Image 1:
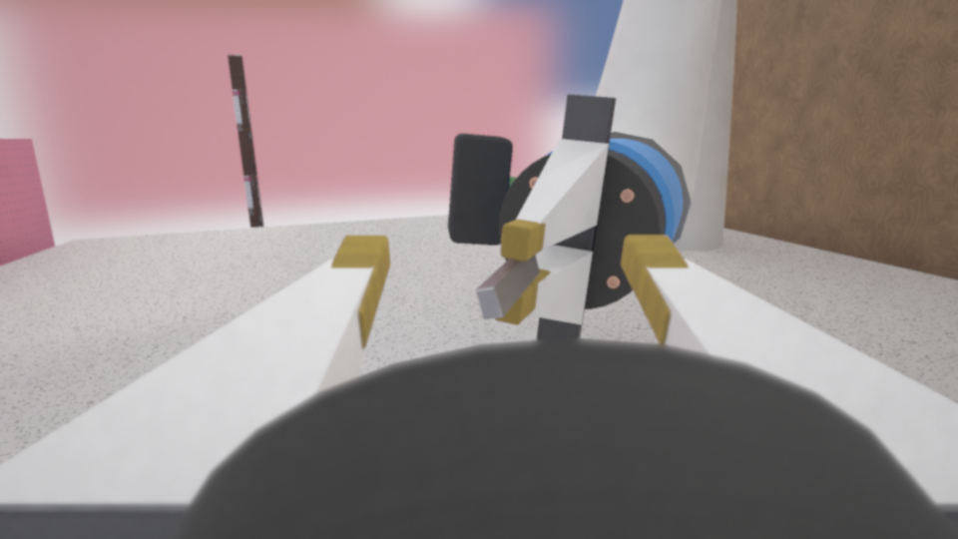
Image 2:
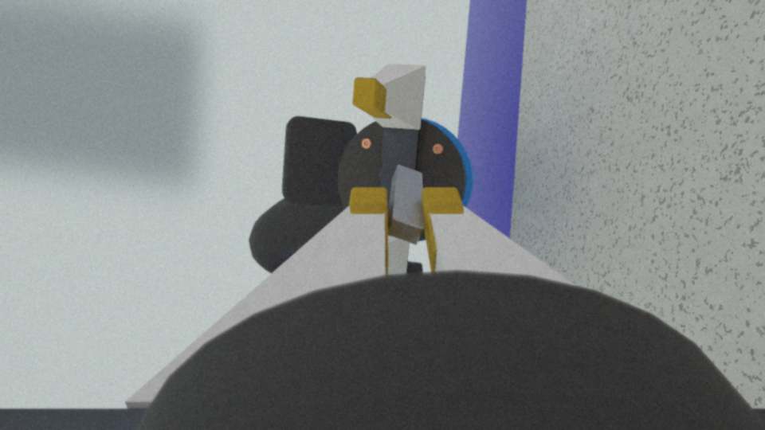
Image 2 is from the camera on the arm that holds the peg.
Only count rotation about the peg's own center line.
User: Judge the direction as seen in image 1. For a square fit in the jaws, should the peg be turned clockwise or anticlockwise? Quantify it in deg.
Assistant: 20 degrees clockwise
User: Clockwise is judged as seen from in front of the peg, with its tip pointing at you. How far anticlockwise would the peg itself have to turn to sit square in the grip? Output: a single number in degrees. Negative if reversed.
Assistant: -20
